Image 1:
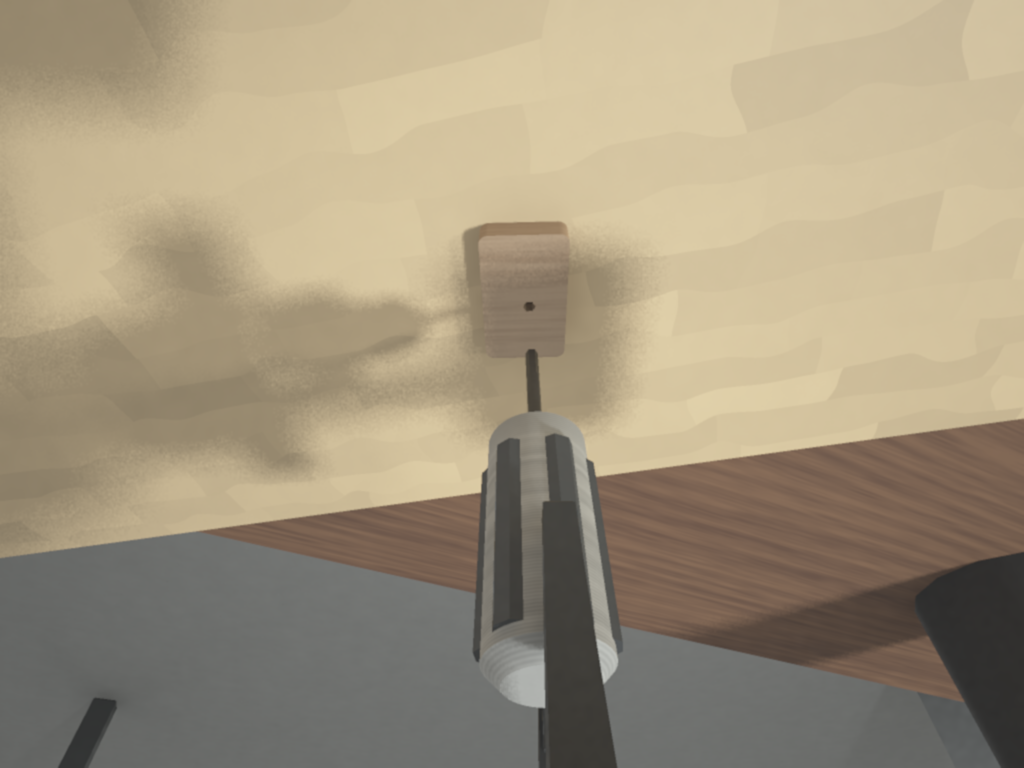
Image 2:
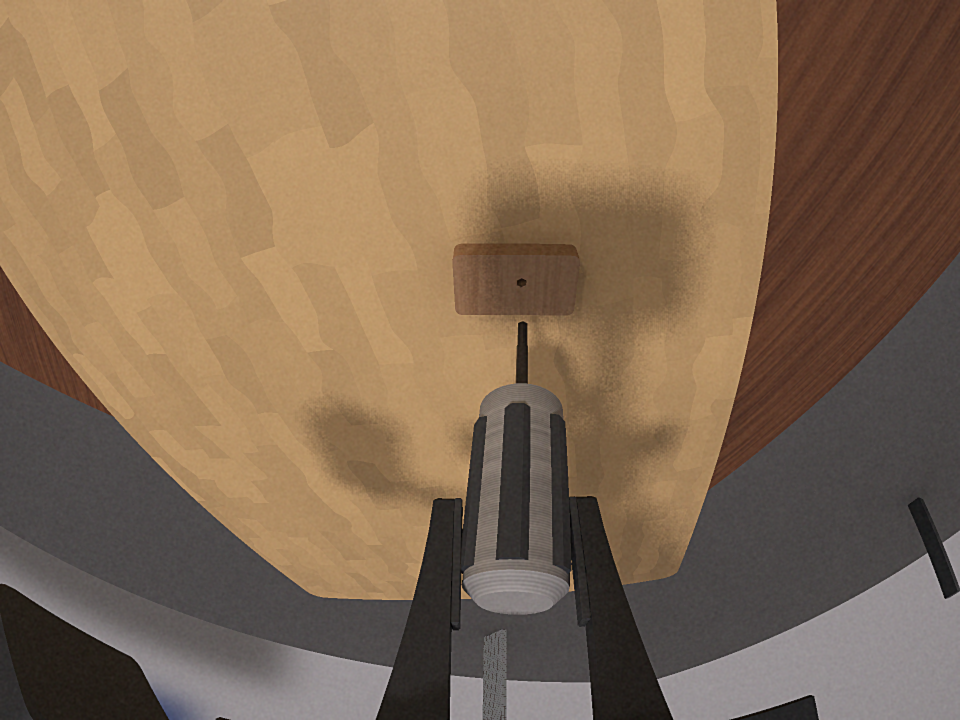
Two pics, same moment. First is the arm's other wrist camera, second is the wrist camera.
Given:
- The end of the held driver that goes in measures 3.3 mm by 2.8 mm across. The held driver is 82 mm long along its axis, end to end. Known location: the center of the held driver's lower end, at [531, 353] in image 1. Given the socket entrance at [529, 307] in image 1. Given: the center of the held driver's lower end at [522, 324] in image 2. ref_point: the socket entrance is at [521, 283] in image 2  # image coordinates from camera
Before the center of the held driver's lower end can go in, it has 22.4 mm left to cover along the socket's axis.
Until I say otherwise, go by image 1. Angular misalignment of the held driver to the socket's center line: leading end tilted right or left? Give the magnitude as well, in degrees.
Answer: 0°
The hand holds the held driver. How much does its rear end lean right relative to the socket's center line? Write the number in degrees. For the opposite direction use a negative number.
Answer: 0
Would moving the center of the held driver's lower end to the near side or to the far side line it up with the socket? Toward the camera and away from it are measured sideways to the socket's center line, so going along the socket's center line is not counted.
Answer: far side
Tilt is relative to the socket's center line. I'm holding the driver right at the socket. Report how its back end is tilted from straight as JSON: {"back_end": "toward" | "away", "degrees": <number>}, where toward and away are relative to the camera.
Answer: {"back_end": "toward", "degrees": 3}
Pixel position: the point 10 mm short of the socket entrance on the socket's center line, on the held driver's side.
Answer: [530, 327]
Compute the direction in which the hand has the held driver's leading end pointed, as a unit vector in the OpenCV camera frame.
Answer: [0.00, -0.62, 0.78]
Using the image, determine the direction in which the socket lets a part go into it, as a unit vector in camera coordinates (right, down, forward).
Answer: [0.00, -0.67, 0.74]
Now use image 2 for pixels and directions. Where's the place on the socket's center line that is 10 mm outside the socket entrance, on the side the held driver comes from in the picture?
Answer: [523, 300]
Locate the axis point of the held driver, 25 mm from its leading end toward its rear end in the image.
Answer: [521, 385]
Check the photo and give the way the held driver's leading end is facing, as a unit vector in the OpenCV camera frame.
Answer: [0.08, -0.68, 0.73]
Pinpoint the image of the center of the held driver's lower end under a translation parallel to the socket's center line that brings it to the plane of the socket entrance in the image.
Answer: [519, 282]
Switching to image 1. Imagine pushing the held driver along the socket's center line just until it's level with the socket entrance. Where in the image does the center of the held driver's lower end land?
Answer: [529, 304]
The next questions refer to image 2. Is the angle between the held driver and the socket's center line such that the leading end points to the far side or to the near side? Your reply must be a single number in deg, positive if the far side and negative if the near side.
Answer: 1
